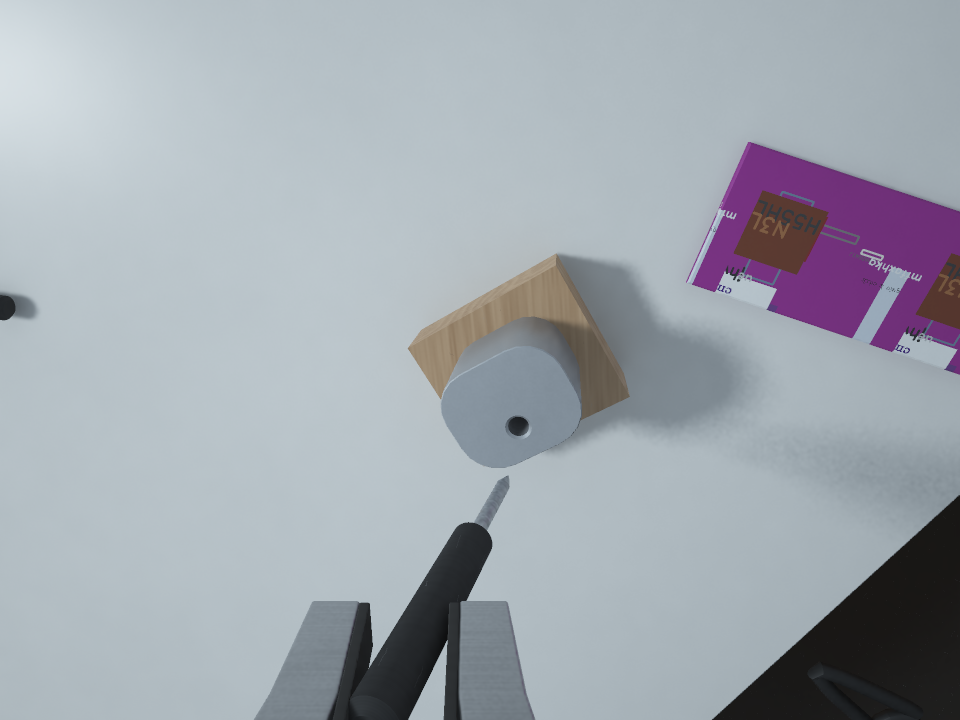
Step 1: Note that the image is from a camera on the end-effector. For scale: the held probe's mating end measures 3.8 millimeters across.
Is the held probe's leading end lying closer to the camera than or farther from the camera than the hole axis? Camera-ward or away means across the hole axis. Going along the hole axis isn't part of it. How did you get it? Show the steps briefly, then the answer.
Tip at (508, 476), hole at (518, 427)
Gap along the axis ≈ 9.2 mm
Pushed straight in, it lands at (510, 460)
Its miss has a component of 34.1 px farther from the camera
Scale that way ≈ 3.04 px/mm
Offset = 34.1 / 3.04 = 11.2 mm
Answer: farther

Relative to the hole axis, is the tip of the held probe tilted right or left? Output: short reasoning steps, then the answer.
Tip at (508, 476)
50 mm back along its center line: (450, 580)
If it were straight, that would be at (488, 594)
The difference has a component of 39.9 px left
At about 4.73 px/mm, that's 39.9 / 4.73 = 8.4 mm
Its back end leans asin(8.4 / 50) = 10° that way, so its tip points right
Answer: right

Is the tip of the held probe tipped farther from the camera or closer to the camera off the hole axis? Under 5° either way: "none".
none

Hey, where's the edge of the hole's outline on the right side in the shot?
(528, 429)

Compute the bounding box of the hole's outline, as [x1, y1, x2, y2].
[507, 417, 528, 437]

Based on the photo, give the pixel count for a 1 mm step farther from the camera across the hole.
3.1

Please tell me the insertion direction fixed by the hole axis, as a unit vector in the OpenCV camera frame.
[0.13, -0.33, 0.93]

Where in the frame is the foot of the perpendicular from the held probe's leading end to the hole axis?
(516, 441)
